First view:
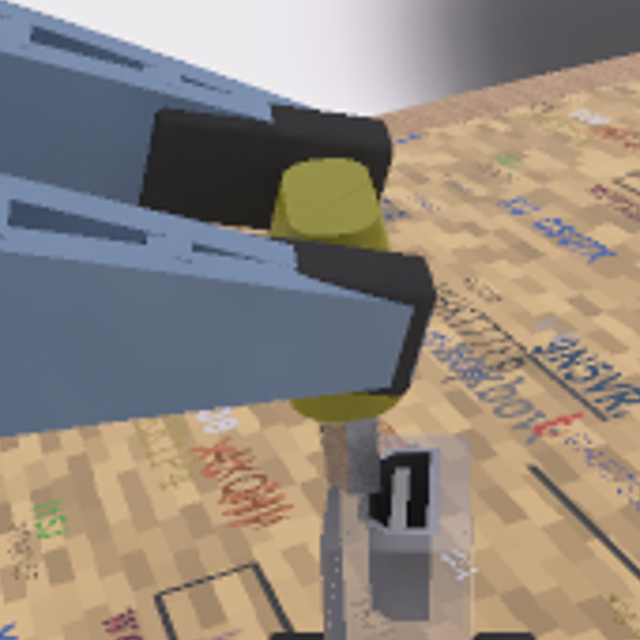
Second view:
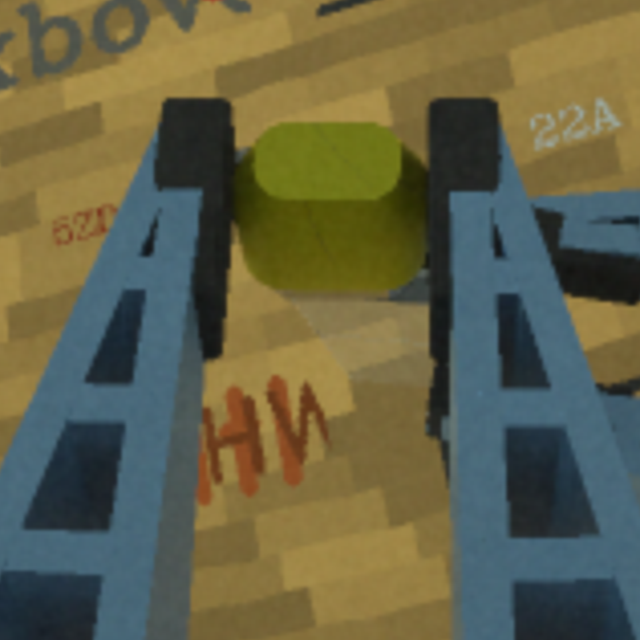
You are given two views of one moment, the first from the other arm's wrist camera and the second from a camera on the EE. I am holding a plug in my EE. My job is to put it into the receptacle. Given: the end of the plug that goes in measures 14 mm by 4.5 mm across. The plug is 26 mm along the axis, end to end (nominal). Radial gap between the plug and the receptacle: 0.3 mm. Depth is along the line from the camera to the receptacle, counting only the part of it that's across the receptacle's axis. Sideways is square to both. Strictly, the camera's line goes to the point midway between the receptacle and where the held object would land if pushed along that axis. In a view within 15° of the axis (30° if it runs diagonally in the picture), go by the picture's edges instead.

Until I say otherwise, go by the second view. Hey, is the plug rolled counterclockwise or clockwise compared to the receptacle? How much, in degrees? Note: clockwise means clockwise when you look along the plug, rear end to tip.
Counterclockwise, 10.1°
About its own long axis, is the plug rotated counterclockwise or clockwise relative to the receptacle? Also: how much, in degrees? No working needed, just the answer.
Counterclockwise, 10.1°
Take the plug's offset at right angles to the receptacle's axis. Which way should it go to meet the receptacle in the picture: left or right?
Right
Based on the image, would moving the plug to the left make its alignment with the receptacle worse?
Yes
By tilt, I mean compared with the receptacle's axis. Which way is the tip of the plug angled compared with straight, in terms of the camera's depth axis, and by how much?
Away from the camera, 9.2°
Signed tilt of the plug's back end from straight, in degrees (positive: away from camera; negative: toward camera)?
-9.2°
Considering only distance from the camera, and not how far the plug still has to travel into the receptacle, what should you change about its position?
Move it farther from the camera
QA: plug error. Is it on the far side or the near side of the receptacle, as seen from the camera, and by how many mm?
Near side, 0.7 mm
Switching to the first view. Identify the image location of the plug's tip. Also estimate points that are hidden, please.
[346, 446]
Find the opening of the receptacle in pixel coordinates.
[399, 489]
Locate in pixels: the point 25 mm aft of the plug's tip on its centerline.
[329, 207]
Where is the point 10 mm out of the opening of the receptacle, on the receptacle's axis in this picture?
[397, 384]
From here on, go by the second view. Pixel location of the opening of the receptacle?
[401, 243]
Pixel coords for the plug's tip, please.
[337, 279]
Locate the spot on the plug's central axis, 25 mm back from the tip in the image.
[328, 166]
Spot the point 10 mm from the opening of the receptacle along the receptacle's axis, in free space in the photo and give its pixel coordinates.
[376, 196]
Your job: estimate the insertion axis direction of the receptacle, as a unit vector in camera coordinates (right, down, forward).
[0.25, 0.56, 0.79]
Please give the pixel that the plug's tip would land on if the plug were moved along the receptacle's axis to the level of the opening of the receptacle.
[342, 286]
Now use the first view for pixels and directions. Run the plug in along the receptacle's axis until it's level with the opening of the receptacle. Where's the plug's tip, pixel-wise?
[346, 463]
